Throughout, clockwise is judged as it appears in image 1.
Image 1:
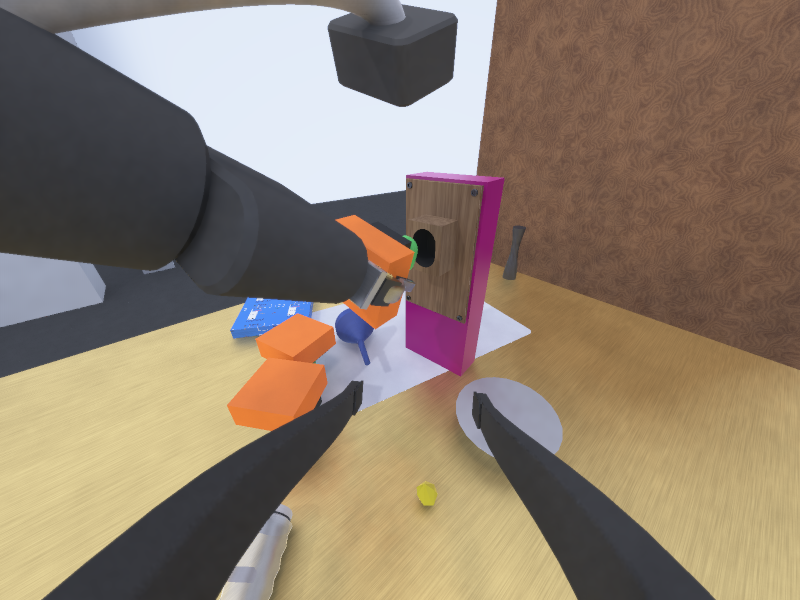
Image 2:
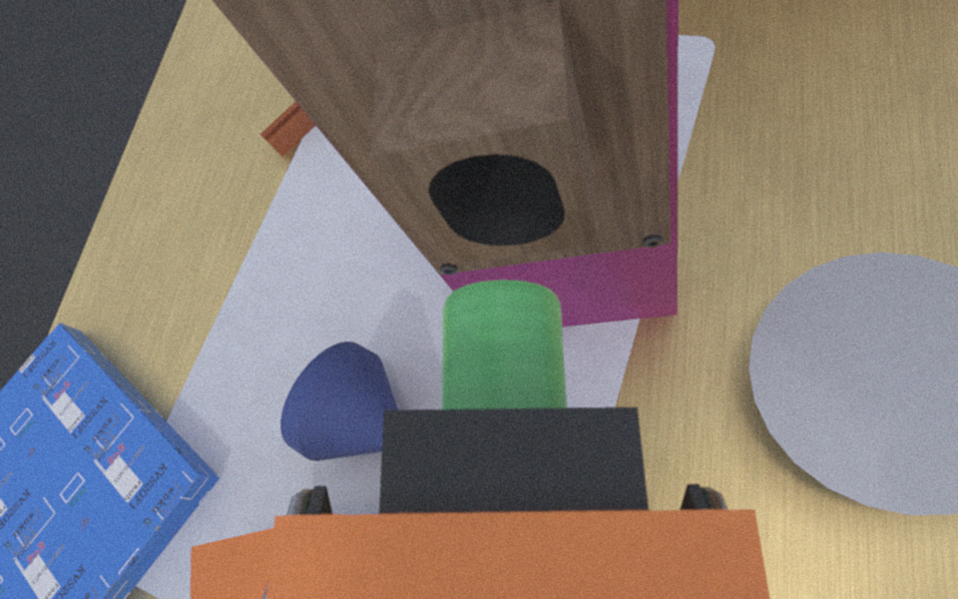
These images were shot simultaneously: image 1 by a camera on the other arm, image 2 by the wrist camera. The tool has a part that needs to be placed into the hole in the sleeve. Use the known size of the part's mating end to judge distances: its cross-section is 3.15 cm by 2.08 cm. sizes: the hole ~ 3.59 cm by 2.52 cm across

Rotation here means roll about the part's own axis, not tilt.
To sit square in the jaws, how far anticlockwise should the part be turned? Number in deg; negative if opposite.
0
